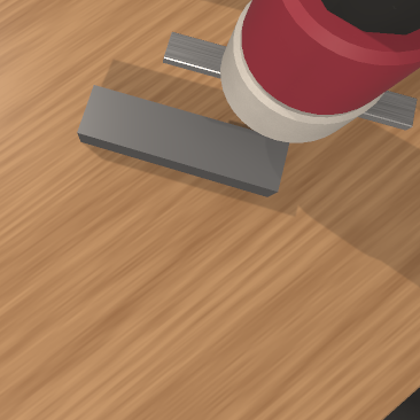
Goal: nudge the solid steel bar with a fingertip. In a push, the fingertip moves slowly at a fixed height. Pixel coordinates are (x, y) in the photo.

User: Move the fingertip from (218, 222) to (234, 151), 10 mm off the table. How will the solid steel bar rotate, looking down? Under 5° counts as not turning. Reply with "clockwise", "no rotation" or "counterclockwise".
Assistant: counterclockwise
